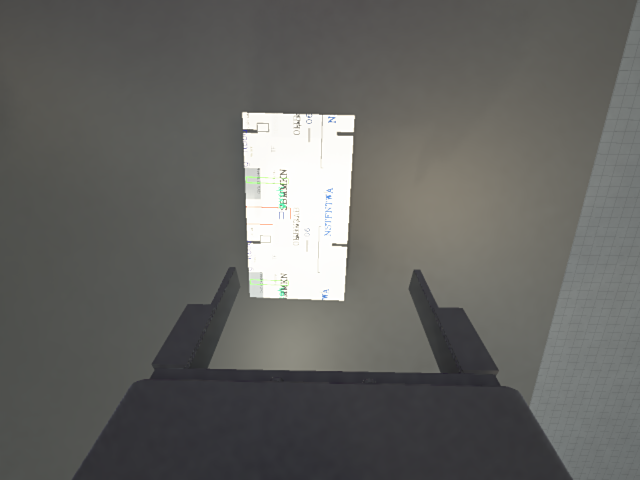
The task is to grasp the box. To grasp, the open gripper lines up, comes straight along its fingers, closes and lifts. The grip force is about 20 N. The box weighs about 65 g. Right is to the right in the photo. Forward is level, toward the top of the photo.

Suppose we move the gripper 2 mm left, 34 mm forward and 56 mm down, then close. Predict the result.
A finger hits the box on the way in.

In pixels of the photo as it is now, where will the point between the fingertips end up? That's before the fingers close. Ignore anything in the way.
(321, 211)
